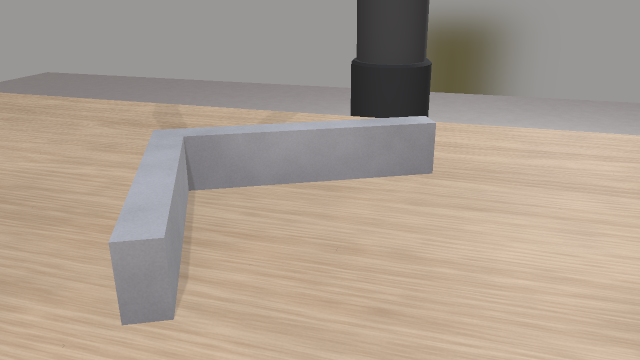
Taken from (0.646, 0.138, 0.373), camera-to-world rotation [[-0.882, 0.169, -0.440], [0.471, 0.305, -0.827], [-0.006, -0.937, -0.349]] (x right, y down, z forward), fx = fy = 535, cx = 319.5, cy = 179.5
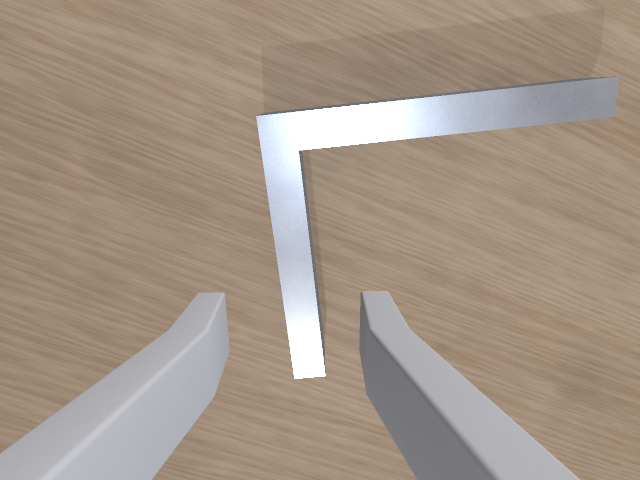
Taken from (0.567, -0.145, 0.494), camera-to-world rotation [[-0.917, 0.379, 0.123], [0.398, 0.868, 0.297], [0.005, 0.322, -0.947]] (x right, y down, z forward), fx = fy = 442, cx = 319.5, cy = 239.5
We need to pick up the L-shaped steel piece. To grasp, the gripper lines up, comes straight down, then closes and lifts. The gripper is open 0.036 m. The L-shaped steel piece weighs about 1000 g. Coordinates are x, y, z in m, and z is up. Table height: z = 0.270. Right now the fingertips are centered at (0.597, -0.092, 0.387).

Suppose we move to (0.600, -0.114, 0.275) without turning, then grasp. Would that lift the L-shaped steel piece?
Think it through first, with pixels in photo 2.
Open fingertips: (245, 178) and (317, 177)
Their height above the table: 0.005 m
Way in: clear.
The fingers overlap it by 0.024 m from their tips.
Width at the pads: 0.017 m
Once gripped, the pads press on it about 5° from head-on.
Weight: about 1000 g
Center of mass: (367, 183), 0.039 m horizontally from the middle of where it's gripped
The pads can hold that.
Answer: Yes
